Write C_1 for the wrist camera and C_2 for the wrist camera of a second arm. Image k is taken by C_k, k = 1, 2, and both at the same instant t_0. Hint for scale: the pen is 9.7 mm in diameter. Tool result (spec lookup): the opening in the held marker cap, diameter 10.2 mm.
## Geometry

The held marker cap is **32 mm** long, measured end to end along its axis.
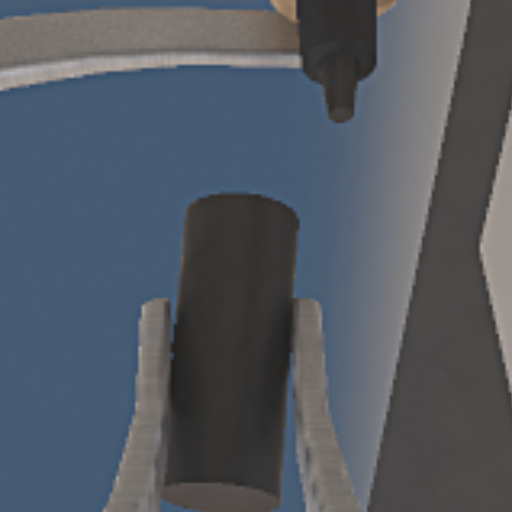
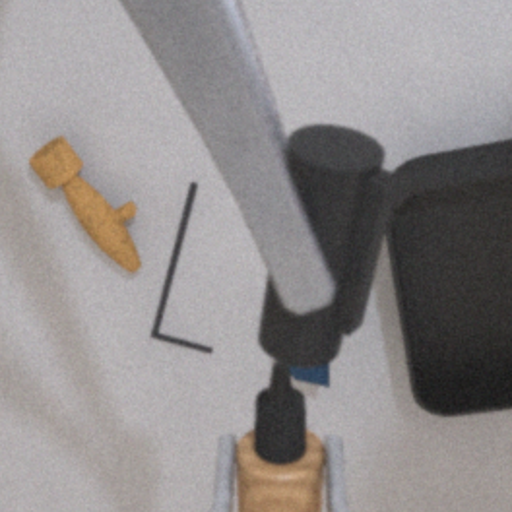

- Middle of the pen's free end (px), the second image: (280, 365)
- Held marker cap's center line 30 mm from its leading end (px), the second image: (333, 163)
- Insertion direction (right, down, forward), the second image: [0.02, 0.78, 0.62]
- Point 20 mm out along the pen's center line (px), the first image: (347, 268)
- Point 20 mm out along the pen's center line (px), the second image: (281, 260)
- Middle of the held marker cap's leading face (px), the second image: (298, 342)
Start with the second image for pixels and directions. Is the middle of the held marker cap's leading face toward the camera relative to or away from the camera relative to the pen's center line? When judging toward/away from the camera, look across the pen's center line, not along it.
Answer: Toward
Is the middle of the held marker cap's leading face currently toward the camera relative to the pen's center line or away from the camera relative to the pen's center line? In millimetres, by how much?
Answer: Toward, 11 mm
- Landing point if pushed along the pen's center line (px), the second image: (297, 405)
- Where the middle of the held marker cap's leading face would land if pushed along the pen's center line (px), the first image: (241, 127)
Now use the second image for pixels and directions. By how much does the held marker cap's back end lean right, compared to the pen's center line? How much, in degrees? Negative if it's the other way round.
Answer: 8
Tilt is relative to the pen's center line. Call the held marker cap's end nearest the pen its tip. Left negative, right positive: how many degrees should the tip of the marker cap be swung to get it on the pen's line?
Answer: 8°
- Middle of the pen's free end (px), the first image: (341, 115)
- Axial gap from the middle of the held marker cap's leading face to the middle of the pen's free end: 12 mm
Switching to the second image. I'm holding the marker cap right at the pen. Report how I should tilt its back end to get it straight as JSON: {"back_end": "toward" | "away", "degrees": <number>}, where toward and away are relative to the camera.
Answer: {"back_end": "away", "degrees": 4}
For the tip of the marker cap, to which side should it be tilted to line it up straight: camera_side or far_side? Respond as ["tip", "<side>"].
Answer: ["tip", "camera_side"]
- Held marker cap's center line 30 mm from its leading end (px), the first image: (221, 476)
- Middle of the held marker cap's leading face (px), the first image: (242, 215)
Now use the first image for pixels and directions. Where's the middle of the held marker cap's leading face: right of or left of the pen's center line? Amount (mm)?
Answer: Left, 11 mm
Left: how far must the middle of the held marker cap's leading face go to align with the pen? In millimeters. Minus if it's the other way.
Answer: -11
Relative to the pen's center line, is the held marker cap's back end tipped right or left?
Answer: Left
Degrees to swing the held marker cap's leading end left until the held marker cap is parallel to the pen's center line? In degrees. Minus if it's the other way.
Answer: 5
